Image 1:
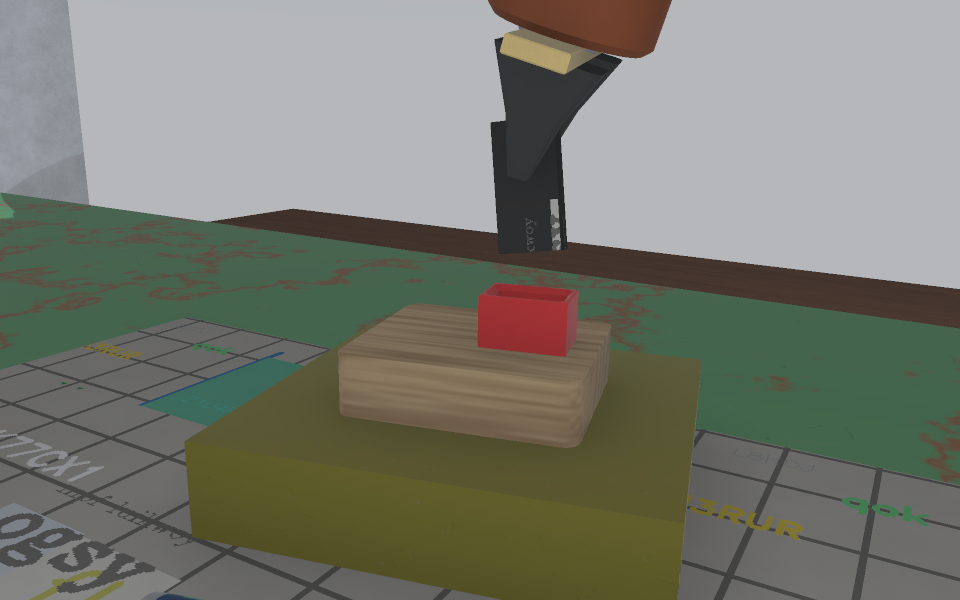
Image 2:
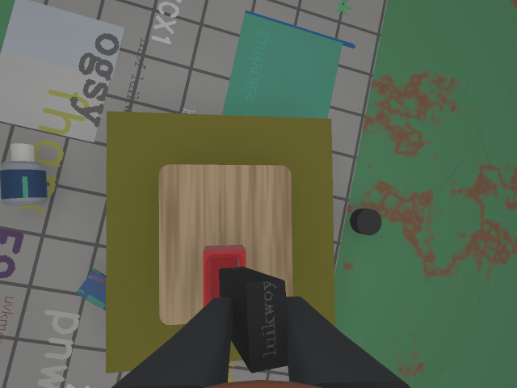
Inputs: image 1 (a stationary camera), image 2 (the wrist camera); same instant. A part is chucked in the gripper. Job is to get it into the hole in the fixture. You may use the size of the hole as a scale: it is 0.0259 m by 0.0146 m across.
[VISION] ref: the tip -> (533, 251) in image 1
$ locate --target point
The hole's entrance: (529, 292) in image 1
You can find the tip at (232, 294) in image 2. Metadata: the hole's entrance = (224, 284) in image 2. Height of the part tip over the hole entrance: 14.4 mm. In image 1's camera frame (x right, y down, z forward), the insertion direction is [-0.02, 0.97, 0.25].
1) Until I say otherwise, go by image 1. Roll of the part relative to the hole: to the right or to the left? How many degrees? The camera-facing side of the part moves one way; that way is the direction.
Right, 1°
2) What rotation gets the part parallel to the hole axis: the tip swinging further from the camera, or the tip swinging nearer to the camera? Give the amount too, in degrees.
Further, 11°
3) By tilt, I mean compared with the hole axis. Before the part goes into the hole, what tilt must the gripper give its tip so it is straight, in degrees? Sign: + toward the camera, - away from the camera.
-11°
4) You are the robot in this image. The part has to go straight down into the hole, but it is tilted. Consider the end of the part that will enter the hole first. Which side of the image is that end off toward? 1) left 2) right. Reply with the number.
2
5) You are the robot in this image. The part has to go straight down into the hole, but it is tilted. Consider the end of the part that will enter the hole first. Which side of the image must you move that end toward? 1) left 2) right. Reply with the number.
1
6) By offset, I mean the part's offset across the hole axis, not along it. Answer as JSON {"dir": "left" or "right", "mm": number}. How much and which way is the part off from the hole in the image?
{"dir": "right", "mm": 0.9}
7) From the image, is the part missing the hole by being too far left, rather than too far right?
No
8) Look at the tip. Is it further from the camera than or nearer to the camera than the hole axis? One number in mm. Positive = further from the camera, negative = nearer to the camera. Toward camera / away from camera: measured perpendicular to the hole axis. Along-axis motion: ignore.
3.0
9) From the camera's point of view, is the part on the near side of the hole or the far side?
The far side.
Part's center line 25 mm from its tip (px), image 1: (529, 182)
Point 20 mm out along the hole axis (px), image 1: (531, 237)
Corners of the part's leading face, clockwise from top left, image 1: (498, 254), (561, 249), (567, 249), (506, 253)
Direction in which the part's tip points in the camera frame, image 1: [0.07, 1.00, 0.06]
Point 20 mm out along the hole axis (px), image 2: (226, 299)
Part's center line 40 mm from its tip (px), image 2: (260, 318)
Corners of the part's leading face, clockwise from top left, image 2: (218, 268), (244, 266), (247, 320), (220, 324)
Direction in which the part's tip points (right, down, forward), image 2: [-0.30, 0.17, 0.94]
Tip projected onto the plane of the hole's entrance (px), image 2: (231, 284)
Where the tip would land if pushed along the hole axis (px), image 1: (532, 290)
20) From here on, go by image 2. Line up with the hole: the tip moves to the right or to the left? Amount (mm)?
Left, 3.1 mm
